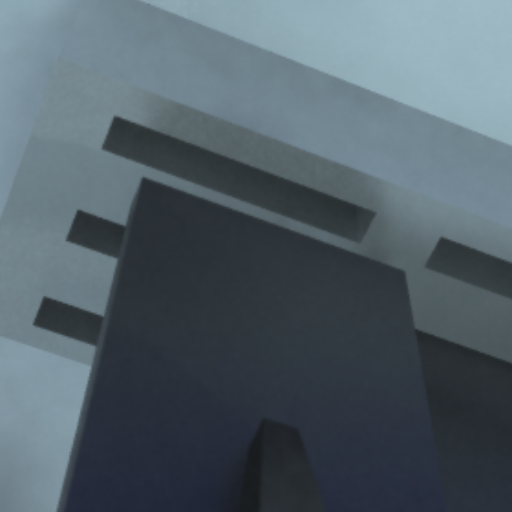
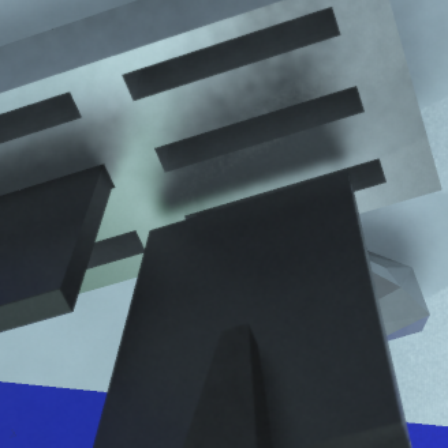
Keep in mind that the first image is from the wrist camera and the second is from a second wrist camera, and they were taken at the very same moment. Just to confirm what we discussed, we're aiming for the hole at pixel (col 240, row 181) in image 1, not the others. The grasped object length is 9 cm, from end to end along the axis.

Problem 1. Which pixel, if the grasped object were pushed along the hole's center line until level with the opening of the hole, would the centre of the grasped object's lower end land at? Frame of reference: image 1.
[269, 214]

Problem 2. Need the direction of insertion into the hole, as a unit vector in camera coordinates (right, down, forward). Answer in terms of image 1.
[0.00, -0.42, 0.91]

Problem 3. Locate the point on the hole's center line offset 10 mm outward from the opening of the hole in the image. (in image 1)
[240, 205]

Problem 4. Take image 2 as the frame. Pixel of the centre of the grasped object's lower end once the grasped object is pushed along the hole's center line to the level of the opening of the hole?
[250, 193]

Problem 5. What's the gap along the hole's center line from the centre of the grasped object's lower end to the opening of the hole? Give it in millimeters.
9.4 mm

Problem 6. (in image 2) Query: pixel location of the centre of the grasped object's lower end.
[250, 211]

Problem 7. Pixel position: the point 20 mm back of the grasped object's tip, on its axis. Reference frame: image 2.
[249, 250]

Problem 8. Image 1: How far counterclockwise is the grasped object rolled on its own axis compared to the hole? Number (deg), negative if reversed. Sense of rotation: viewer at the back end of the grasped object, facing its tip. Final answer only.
0

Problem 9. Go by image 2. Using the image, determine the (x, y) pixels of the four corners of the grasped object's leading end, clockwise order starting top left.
[149, 229], [347, 170], [354, 192], [158, 250]

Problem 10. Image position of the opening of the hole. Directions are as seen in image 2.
[284, 199]

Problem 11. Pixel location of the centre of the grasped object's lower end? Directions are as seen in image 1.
[269, 237]

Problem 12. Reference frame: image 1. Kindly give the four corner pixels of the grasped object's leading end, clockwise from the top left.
[142, 175], [404, 270], [390, 295], [131, 203]

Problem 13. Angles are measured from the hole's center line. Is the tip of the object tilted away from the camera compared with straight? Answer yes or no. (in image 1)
no

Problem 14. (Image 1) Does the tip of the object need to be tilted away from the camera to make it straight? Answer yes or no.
yes

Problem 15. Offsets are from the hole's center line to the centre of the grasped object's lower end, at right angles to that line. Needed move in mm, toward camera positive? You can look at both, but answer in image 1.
7.5 mm

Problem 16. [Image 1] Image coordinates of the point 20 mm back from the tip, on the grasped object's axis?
[268, 298]
